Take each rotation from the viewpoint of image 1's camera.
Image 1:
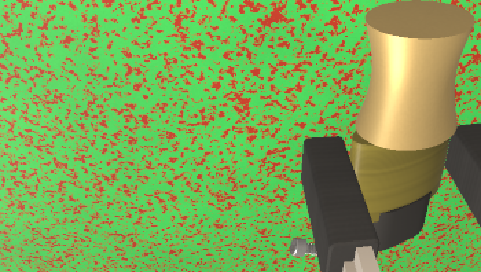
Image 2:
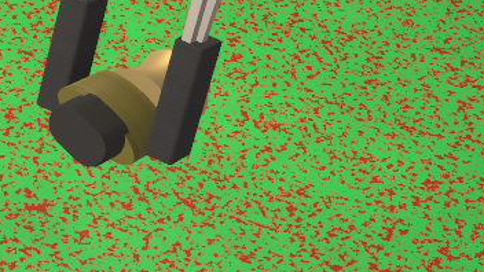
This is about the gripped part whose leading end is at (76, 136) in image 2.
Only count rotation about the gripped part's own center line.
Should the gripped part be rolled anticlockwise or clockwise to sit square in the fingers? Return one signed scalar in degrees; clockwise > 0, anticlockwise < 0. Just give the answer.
22.0
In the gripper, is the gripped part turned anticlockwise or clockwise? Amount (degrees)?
22.0 degrees anticlockwise
